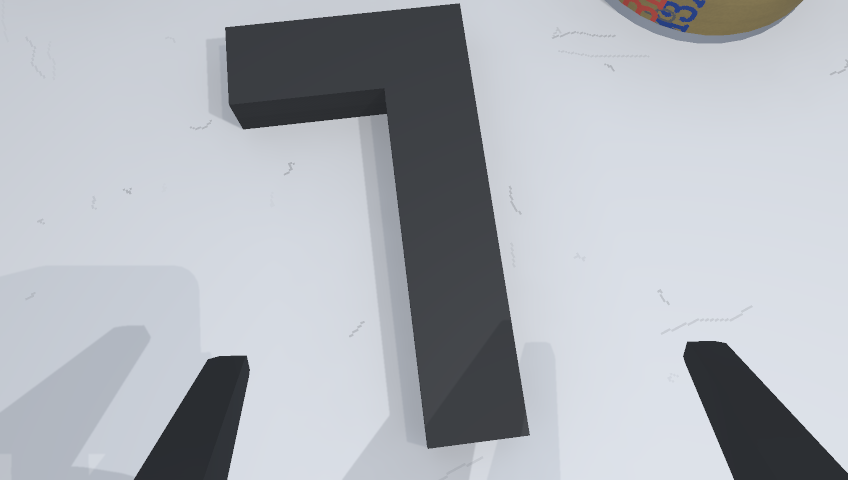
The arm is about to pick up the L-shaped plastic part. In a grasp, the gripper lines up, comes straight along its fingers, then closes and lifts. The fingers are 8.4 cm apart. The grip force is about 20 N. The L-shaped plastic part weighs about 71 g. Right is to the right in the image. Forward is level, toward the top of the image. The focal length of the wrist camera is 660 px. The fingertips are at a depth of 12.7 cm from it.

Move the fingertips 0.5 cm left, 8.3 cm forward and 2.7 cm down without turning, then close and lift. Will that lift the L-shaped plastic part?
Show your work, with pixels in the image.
Open fingertips: (278, 56) and (594, 48)
Their height above the table: 3.9 cm
Way in: clear.
Between the pads: nothing. They close 2.7 cm to the side of it.
Answer: No

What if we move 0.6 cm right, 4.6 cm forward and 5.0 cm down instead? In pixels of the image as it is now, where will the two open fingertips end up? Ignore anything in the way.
(324, 215) and (620, 207)

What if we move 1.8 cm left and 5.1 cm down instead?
(226, 381) and (542, 371)

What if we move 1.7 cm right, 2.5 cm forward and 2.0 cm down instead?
(352, 260) and (714, 250)

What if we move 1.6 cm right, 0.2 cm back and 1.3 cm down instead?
(337, 378) and (735, 365)

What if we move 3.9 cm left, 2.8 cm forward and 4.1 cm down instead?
(144, 268) and (463, 258)

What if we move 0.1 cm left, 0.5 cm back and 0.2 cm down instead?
(245, 389) and (681, 375)

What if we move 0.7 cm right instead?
(285, 362) and (721, 348)

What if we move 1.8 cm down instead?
(268, 370) and (653, 358)
